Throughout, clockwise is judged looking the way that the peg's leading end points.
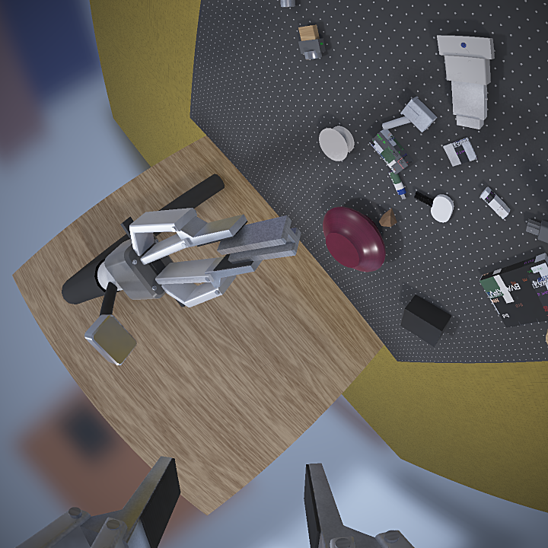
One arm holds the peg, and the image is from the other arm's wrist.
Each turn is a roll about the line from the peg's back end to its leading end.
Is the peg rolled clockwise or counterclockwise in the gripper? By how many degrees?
20° clockwise
